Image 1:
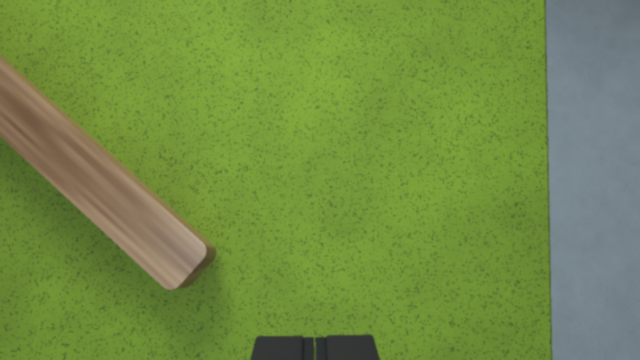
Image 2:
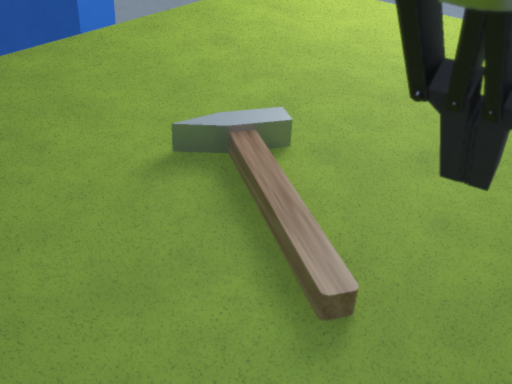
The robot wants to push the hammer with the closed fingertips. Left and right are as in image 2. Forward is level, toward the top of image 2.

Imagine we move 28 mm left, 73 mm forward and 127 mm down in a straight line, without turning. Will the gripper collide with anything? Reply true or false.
true
